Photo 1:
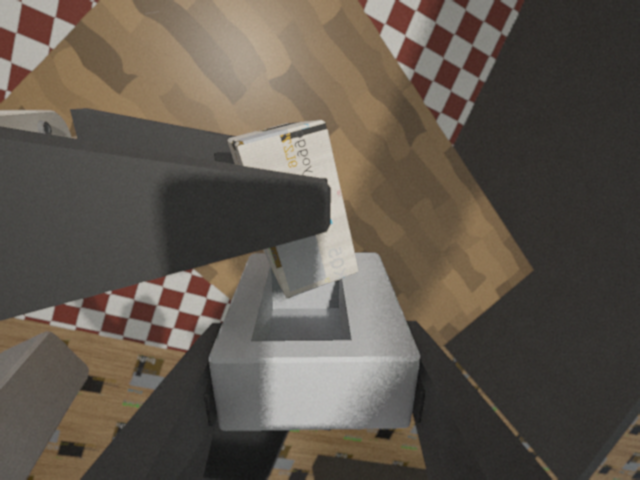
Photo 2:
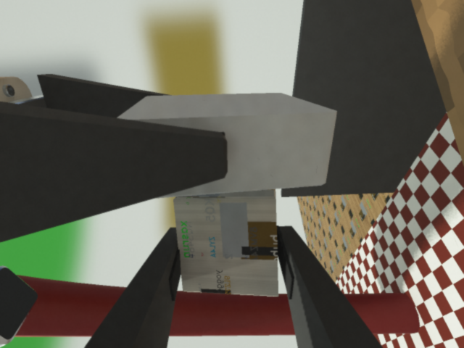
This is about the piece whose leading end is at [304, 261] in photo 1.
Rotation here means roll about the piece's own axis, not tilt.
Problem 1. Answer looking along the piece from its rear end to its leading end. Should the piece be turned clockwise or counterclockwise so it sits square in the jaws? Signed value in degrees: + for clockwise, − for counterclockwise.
9.5
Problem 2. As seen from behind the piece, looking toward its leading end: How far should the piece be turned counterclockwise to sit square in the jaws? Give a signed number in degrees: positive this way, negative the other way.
-9.5
